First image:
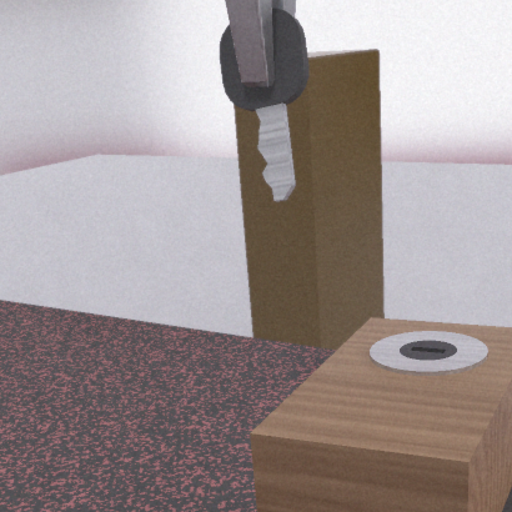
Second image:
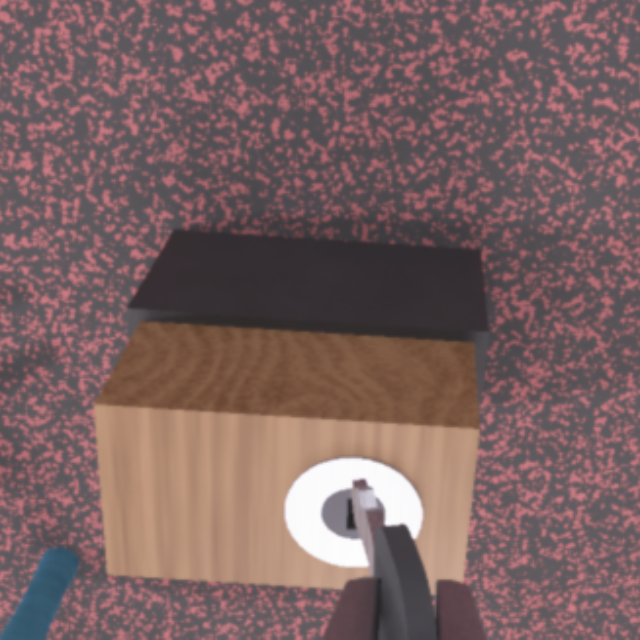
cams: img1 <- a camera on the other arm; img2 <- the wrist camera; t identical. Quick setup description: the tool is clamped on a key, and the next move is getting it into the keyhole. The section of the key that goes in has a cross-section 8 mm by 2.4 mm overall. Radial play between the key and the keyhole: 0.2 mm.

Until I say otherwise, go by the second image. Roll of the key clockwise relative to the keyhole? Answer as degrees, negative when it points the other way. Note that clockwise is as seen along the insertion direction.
-2
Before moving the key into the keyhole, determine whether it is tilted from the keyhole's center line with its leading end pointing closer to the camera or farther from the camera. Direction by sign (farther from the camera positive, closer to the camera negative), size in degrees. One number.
11
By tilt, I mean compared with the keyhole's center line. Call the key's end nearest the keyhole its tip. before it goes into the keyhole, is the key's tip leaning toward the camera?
no
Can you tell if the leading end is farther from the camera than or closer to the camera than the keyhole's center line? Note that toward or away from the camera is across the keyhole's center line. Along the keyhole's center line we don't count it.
Closer
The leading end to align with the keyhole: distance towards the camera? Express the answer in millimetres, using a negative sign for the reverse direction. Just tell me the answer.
-38
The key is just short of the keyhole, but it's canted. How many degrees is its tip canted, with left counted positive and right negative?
+13°
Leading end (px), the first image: (280, 200)
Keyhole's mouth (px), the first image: (428, 350)
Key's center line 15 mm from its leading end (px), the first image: (272, 137)
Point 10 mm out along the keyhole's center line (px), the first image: (428, 310)
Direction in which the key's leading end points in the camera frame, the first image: [0.12, 0.98, 0.14]
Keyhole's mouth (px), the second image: (353, 514)
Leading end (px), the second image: (358, 485)
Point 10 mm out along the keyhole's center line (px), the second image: (349, 550)
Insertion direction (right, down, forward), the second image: [0.01, -0.38, 0.93]
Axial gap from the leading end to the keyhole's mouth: 35 mm
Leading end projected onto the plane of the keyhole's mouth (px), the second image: (372, 361)
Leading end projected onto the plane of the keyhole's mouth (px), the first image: (289, 335)
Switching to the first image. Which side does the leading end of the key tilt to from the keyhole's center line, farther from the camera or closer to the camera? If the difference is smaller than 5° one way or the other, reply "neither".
Closer
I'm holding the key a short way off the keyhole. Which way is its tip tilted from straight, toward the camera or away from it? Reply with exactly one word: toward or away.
toward
